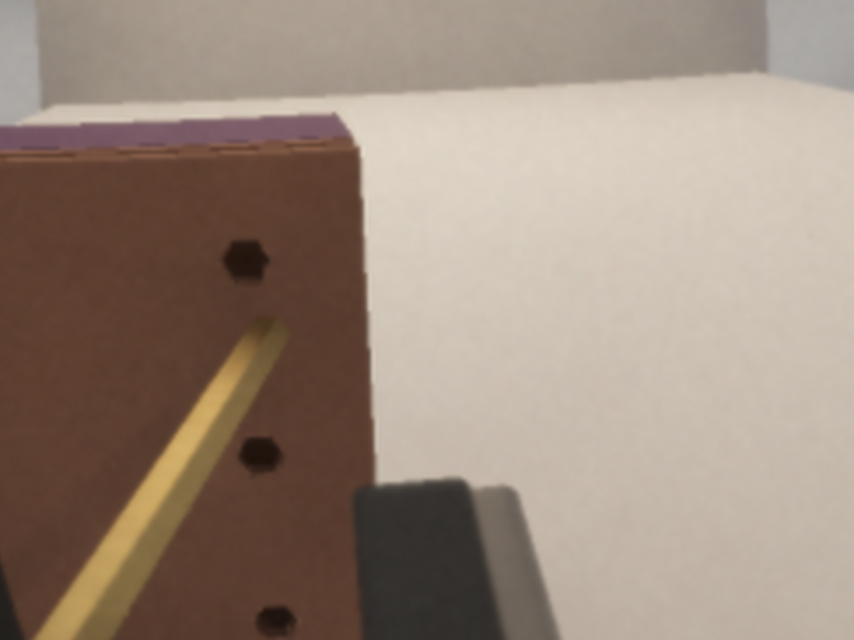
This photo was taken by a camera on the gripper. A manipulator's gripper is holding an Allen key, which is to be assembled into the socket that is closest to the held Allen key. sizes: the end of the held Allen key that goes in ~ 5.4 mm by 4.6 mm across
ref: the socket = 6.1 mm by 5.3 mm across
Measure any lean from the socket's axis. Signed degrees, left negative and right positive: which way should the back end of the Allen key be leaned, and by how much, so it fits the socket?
+17.0°
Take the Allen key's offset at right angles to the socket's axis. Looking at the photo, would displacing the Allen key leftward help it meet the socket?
Yes
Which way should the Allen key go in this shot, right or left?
It should go left.
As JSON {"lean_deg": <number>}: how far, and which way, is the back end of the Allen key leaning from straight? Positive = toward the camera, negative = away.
{"lean_deg": -6.2}
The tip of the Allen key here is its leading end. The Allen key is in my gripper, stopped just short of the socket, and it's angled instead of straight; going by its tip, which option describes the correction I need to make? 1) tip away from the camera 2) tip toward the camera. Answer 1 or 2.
1
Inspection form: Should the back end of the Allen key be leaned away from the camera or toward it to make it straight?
The back end should be leaned 6.2° toward the camera.
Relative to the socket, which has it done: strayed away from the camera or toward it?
away
